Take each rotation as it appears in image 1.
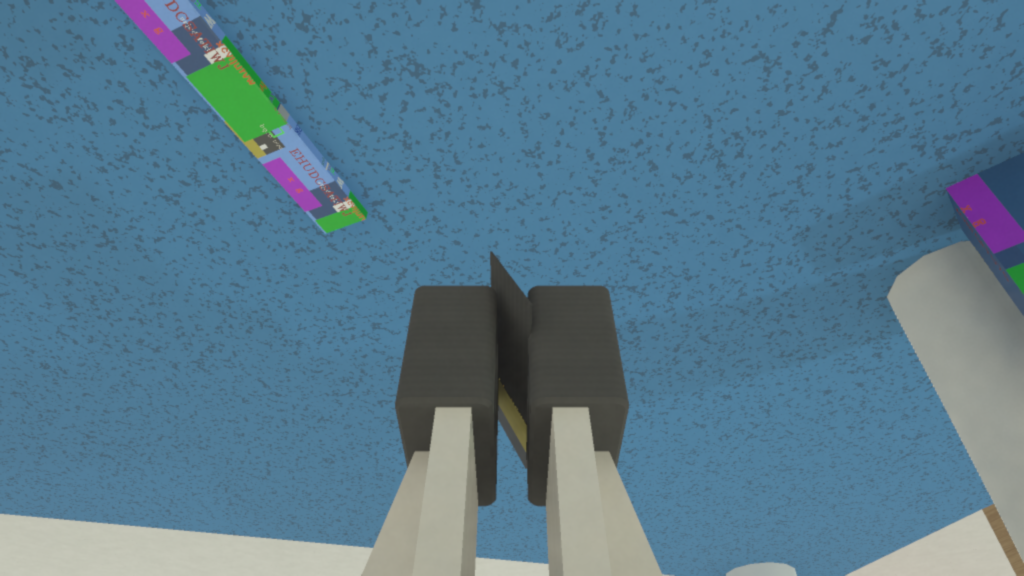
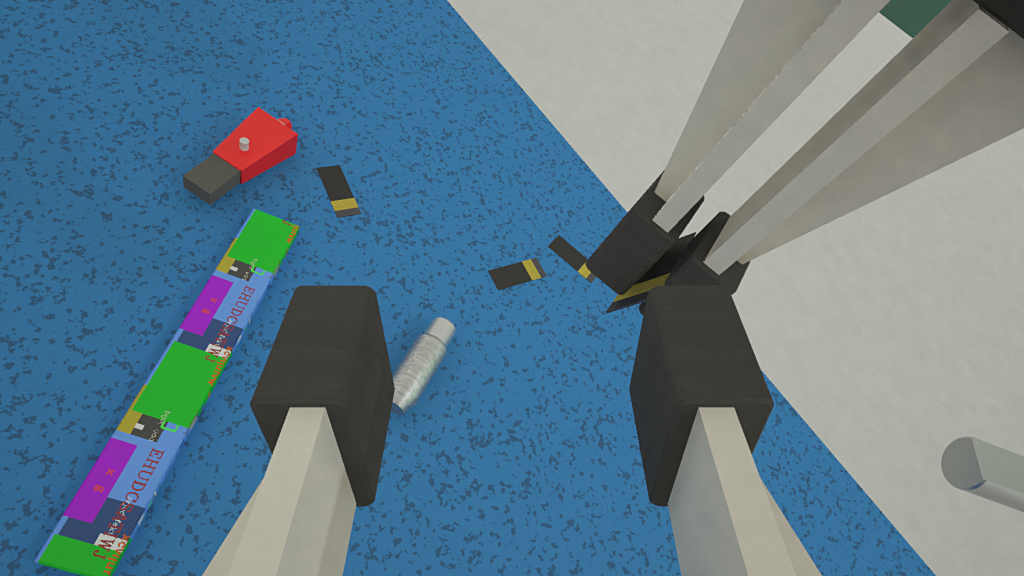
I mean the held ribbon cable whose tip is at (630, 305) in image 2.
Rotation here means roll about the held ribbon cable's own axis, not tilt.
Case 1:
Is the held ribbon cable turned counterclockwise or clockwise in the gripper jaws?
counterclockwise
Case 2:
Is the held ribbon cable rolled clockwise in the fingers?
no
